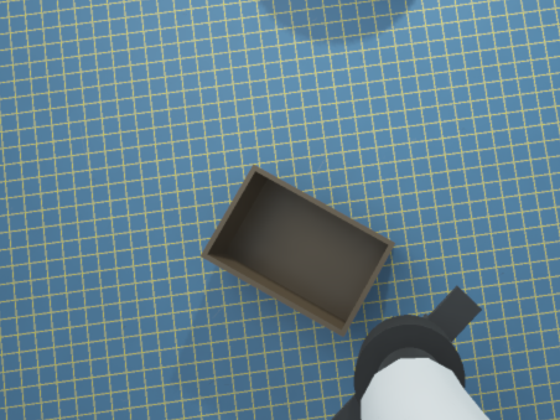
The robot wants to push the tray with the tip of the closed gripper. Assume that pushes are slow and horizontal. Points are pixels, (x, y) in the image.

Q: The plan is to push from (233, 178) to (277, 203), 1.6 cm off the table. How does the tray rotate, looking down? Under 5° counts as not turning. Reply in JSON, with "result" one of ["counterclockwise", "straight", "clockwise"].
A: {"result": "clockwise"}
